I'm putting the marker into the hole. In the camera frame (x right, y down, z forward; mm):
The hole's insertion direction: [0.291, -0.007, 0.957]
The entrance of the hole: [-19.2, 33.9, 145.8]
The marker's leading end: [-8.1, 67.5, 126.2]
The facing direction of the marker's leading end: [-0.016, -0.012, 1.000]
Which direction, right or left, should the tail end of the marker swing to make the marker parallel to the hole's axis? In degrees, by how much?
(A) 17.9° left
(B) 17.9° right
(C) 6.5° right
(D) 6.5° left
A
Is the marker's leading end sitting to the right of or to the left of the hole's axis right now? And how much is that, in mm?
right, 16.4 mm
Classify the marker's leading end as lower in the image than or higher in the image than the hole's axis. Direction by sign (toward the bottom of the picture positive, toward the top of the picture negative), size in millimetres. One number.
+33.5
